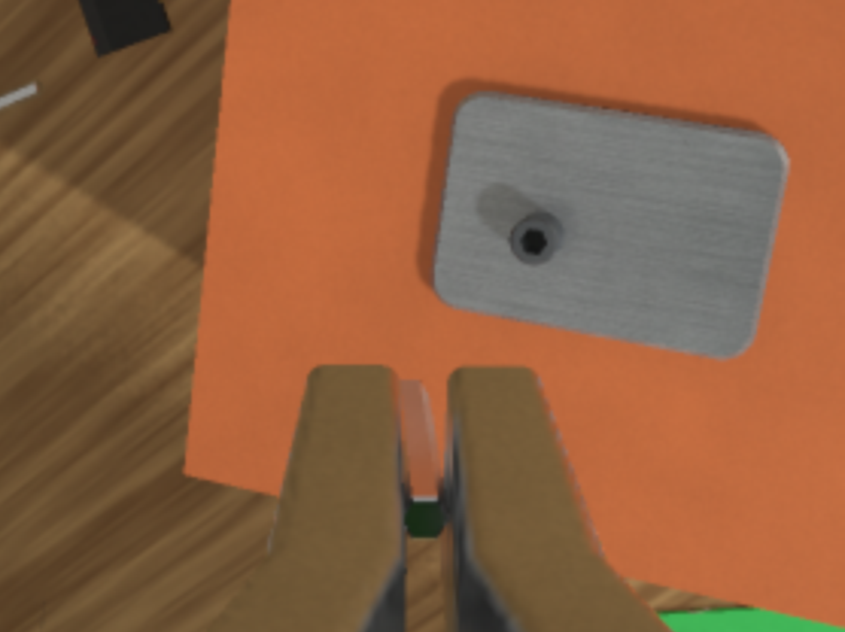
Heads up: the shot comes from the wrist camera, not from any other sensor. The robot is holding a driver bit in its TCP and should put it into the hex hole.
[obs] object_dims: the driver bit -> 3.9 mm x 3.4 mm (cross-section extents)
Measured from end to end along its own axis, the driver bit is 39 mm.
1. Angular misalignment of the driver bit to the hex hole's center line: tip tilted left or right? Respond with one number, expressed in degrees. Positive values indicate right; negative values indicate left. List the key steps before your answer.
Tip at (409, 395)
30 mm back along its center line: (420, 483)
If it were straight, that would be at (319, 489)
The difference has a component of 97.6 px right
At about 11.67 px/mm, that's 97.6 / 11.67 = 8.4 mm
Its rear end leans asin(8.4 / 30) = 16° that way, so its tip points left
So: -16
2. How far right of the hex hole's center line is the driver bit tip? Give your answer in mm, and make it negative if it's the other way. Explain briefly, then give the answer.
Tip at (409, 395), hex hole at (533, 241)
Gap along the axis ≈ 67.8 mm
Pushed straight in, it lands at (527, 272)
Its miss has a component of 4.7 px left
Scale that way ≈ 6.91 px/mm
Offset = 4.7 / 6.91 = 0.7 mm
So: -0.7
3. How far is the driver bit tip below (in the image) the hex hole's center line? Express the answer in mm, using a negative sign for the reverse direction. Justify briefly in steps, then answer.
Tip at (409, 395), hex hole at (533, 241)
Gap along the axis ≈ 67.8 mm
Pushed straight in, it lands at (527, 272)
Its miss has a component of 30.9 px down in the image
Scale that way ≈ 6.84 px/mm
Offset = 30.9 / 6.84 = 4.5 mm
So: 4.5
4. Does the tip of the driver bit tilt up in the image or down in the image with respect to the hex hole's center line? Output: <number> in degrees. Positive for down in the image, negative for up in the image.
2
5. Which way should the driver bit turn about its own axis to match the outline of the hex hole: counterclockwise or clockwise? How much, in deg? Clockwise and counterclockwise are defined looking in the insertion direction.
clockwise, 7°
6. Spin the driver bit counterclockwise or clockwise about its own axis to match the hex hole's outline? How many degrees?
clockwise, 7°
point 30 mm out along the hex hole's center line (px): (491, 281)
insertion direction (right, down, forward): [0.30, -0.22, 0.93]
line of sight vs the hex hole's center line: 14°
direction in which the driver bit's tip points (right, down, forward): [0.02, -0.19, 0.98]
